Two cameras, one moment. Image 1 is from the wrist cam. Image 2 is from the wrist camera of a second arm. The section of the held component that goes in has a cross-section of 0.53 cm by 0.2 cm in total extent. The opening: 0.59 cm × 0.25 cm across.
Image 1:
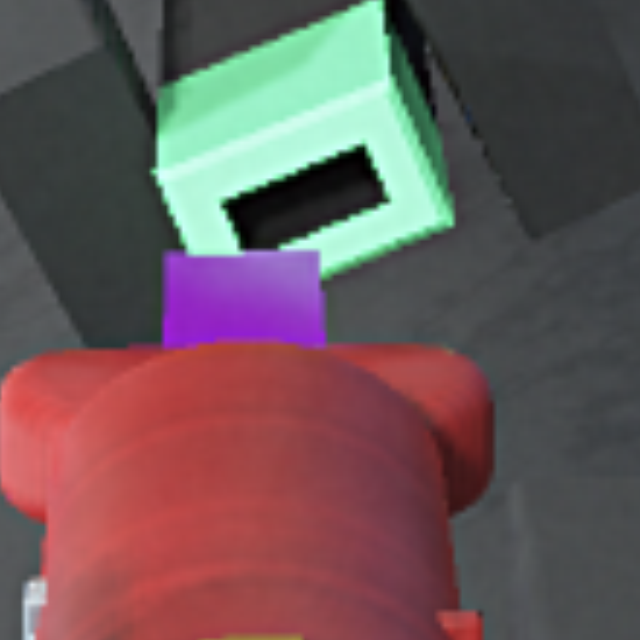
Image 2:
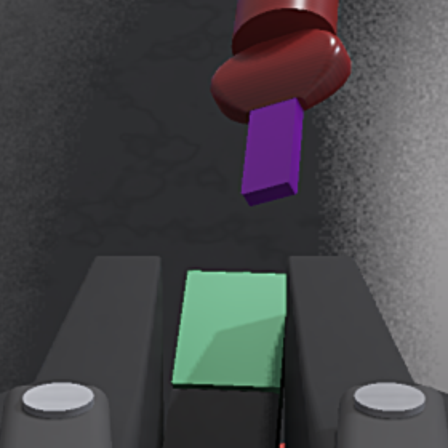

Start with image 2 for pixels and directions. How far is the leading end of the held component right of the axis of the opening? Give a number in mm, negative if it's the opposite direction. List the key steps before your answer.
Tip at (268, 194), opening at (239, 291)
Gap along the axis ≈ 12.1 mm
Pushed straight in, it lands at (260, 282)
Its miss has a component of 19.5 px right
Scale that way ≈ 10.45 px/mm
Offset = 19.5 / 10.45 = 1.9 mm
Final answer: 1.9
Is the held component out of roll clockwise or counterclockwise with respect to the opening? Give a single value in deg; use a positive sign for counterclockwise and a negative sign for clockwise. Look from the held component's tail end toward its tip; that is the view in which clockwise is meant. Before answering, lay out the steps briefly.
Across its tip, its midline runs from (244, 200) to (293, 187)
Matched to the opening, that would run from (242, 193) to (295, 195)
So it's rolled about 22° clockwise
Final answer: -22
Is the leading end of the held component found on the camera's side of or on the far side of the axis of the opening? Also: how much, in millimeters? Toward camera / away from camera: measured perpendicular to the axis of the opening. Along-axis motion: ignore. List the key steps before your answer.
Image 2: tip at (268, 194), opening at (239, 291)
Image 1: tip at (242, 277), opening at (305, 201)
Let g be the gap along the axis, d the offset away from image 2's camera, and s the offset to the right in image 2
s ≈ 1.9 mm
In image 2 it looks 10.1 mm out along the axis: 0.75 g - 0.67 d + 0.01 s = 10.1
In image 1 it looks 2.5 mm out along the axis: 0.26 g + 0.87 d + 0.41 s = 2.5
Solving: g = 12.0 mm, d = -1.6 mm
Final answer: 1.6 mm to the camera's side
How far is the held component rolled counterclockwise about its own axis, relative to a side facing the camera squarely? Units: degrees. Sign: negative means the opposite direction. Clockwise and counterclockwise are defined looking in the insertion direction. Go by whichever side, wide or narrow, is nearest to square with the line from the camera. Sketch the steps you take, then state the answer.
Across its tip, its midline runs from (244, 200) to (293, 187)
Square to the camera, that would run from (242, 191) to (295, 197)
So it's rolled about 28° clockwise
Final answer: -28
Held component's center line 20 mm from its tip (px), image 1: (246, 448)
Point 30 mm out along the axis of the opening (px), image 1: (320, 442)
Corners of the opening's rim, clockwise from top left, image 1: (219, 201), (365, 141), (391, 202), (245, 262)
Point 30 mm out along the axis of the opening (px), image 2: (261, 89)
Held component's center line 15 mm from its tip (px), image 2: (278, 97)
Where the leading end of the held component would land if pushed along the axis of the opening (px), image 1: (241, 189)
